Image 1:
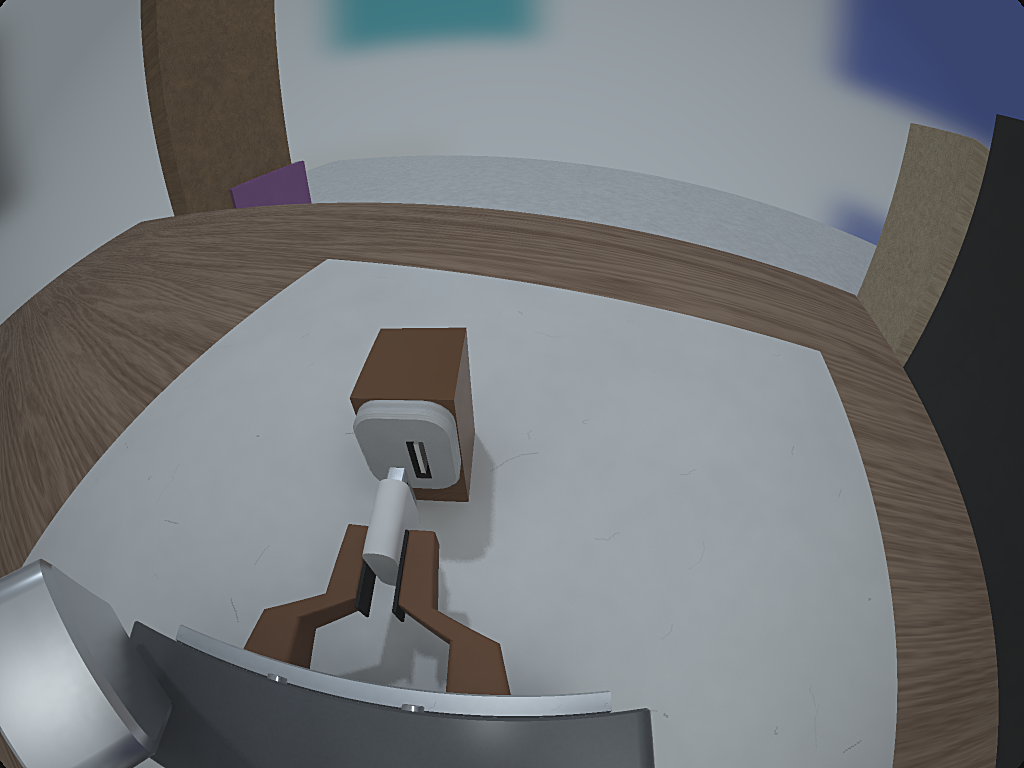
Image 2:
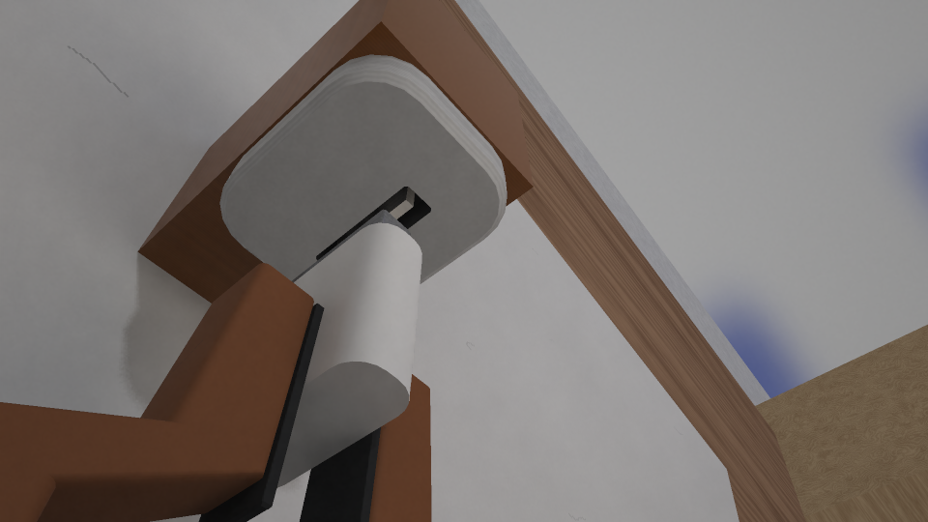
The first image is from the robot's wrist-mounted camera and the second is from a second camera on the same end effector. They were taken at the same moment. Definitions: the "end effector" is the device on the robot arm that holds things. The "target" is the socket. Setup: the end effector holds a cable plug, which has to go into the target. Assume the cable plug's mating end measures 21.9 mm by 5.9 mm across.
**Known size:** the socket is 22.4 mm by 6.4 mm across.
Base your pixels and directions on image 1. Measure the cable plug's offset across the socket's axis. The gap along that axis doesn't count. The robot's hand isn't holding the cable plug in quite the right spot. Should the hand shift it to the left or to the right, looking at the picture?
It should shift it to the right.
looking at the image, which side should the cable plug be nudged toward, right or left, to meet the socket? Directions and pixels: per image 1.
right
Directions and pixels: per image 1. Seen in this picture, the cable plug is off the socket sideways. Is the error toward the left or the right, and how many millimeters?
Toward the left, 4 mm
